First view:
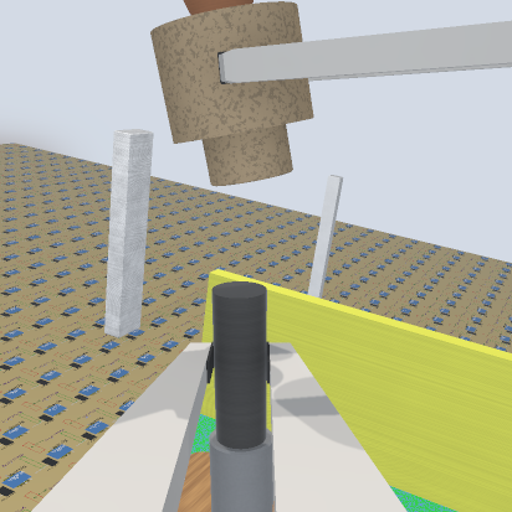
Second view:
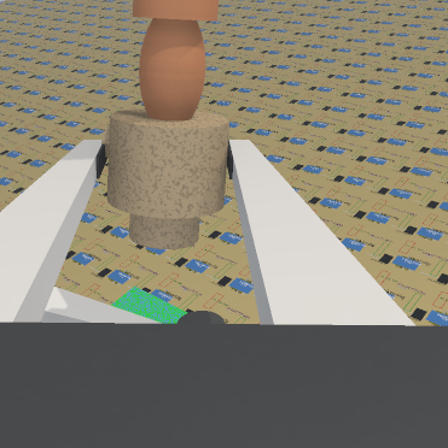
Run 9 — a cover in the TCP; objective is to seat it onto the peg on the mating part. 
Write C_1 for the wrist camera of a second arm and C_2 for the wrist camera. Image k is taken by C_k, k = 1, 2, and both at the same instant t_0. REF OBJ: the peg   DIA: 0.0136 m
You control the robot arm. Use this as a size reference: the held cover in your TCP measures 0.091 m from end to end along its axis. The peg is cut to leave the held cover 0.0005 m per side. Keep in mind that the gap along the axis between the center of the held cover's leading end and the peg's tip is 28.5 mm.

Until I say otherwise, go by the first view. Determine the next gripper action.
Swing the cover's back end 10° right and 4° closer to the camera, pivoting on its leading end. Shift the cover 3.2 mm left and 7.9 mm farther from the camera. Then slide it straight on.
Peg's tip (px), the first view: (239, 289)
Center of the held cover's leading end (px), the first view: (252, 178)
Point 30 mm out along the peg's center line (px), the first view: (237, 165)
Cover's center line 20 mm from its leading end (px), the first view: (235, 83)
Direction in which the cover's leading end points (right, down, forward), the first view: [0.17, 0.94, 0.30]
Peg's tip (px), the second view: (200, 324)
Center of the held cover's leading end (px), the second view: (163, 237)
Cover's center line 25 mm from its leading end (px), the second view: (168, 145)
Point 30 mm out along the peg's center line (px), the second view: (195, 228)
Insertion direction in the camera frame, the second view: [0.06, 0.95, 0.31]
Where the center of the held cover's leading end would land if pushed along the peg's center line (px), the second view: (170, 328)
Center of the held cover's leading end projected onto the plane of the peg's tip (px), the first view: (252, 299)
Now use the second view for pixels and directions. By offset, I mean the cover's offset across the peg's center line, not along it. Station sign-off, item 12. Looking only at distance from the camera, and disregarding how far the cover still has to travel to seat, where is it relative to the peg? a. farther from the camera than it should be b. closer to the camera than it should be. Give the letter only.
b
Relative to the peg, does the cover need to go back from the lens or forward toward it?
Back from the lens, 0.9 mm.
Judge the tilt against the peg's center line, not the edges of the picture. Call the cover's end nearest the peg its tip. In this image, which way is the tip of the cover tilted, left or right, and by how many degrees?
Left, 7 degrees
